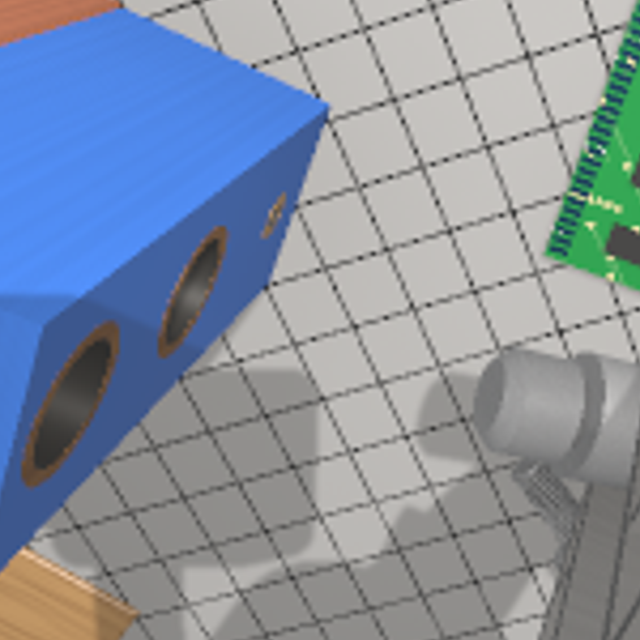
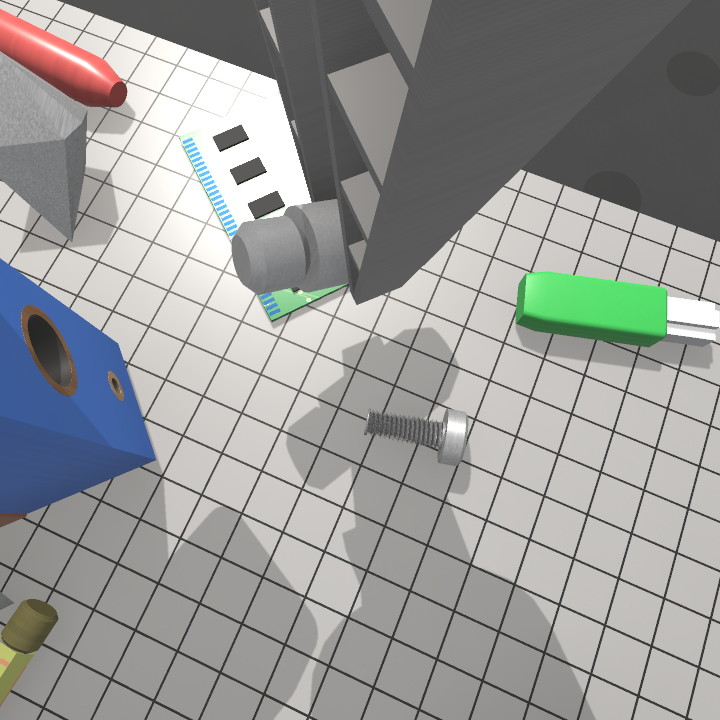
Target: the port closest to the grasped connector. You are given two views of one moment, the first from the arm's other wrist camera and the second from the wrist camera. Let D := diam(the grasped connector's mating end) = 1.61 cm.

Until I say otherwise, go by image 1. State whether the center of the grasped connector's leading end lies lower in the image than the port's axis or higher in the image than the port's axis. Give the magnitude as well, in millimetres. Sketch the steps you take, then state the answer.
Tip at [488, 395], port at [193, 291]
Gap along the axis ≈ 43.4 mm
Pushed straight in, it lands at [199, 272]
Its miss has a component of 20.0 px toward the top of the picture
Scale that way ≈ 7.18 px/mm
Offset = 20.0 / 7.18 = 2.8 mm
Final answer: 2.8 mm higher
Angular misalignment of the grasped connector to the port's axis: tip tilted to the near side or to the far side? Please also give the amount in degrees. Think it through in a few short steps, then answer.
If it were straight, the grasped connector would be seen about 92° from end-on
It's seen about 111° from end-on
Its tail end leans 111 - 92 = 19° to the far side, so its tip points to the near side
Final answer: 19° to the near side
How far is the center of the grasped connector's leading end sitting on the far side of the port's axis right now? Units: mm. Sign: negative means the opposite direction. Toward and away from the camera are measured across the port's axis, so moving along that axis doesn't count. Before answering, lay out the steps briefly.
Image 1: tip at [488, 395], port at [193, 291]
Image 2: tip at [241, 260], port at [50, 350]
Let g be the gap along the axis, d the offset away from image 1's camera, and s the offset downward in image 1
s ≈ -2.8 mm
In image 1 it looks 42.0 mm out along the axis: 0.98 g + 0.21 d = 42.0
In image 2 it looks -3.1 mm across the axis (down is positive): 0.82 d + 0.58 s = -3.1
Solving: g = 43.2 mm, d = -1.8 mm
Final answer: -1.8
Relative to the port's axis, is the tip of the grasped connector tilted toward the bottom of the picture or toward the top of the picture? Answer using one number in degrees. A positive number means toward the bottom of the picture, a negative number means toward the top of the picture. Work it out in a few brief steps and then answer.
Tip at [488, 395]
20 mm back along its center line: [607, 421]
If it were straight, that would be at [612, 448]
The difference has a component of 23.6 px toward the top of the picture
At about 6.56 px/mm, that's 23.6 / 6.56 = 3.6 mm
Its tail end leans asin(3.6 / 20) = 10° that way, so its tip points toward the bottom of the picture
Final answer: 10
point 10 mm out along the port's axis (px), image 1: [262, 320]
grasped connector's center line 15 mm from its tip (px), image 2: [303, 249]
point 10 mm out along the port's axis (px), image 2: [97, 332]
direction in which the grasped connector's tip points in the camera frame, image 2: [-0.85, 0.25, -0.46]
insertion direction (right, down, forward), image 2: [-0.92, 0.38, -0.11]
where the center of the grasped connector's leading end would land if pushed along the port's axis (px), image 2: [45, 336]
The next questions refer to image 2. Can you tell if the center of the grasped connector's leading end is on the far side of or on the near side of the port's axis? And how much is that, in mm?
1.2 mm to the far side
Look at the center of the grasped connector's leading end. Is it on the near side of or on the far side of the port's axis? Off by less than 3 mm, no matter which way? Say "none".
none
